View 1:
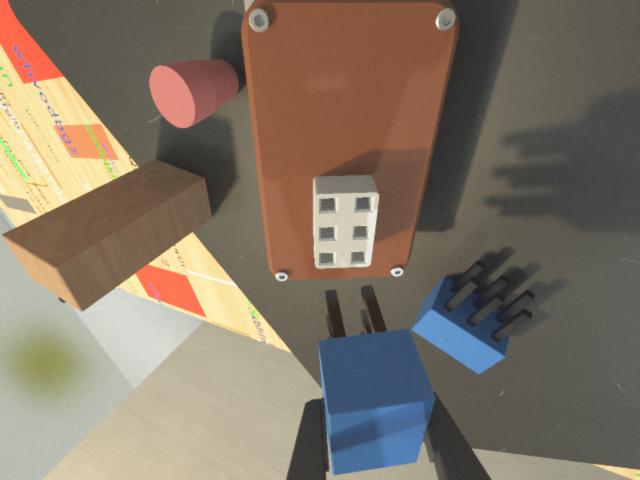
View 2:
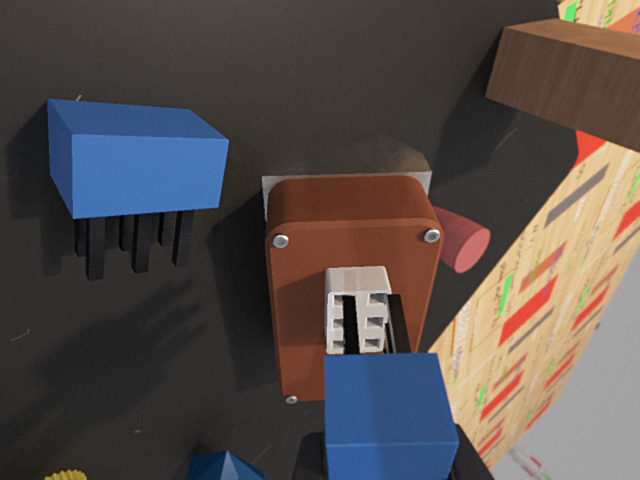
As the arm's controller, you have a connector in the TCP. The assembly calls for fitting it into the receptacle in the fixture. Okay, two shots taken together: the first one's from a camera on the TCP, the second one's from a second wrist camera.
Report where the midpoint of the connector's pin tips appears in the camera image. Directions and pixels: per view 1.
(348, 315)
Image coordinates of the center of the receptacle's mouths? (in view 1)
(344, 233)
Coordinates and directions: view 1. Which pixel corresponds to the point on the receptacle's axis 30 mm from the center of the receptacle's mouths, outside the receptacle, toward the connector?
(356, 296)
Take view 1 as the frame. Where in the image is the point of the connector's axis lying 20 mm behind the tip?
(360, 365)
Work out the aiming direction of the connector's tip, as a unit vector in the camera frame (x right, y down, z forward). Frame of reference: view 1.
[-0.12, -0.61, 0.78]
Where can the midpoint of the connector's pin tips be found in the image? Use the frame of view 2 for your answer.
(369, 327)
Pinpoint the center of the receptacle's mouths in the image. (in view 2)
(357, 323)
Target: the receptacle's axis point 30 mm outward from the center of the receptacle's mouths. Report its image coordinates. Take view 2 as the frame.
(369, 401)
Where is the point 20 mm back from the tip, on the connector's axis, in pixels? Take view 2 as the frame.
(376, 390)
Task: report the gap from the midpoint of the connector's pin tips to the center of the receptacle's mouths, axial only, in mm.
19.3
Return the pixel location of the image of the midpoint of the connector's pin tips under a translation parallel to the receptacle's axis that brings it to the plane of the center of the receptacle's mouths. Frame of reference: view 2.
(360, 280)
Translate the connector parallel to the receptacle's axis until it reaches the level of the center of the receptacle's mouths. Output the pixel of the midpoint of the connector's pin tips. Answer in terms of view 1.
(342, 276)
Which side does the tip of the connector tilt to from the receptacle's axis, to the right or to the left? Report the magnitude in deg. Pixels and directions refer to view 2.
4° right
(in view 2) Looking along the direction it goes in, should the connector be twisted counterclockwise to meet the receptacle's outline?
No.
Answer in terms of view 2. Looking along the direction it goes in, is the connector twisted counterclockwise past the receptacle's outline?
Yes.
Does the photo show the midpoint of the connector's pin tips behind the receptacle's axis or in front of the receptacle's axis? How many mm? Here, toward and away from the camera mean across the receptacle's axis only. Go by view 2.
21.0 mm in front
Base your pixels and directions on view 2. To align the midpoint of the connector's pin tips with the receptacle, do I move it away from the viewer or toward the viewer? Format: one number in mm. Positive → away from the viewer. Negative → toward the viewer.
21.0
